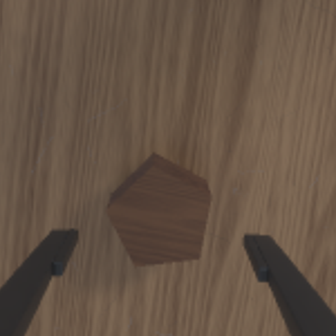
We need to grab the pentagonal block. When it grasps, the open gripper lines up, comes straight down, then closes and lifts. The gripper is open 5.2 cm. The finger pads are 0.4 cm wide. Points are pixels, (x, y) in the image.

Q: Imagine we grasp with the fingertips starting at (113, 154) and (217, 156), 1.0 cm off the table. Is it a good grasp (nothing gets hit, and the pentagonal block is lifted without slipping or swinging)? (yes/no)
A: no
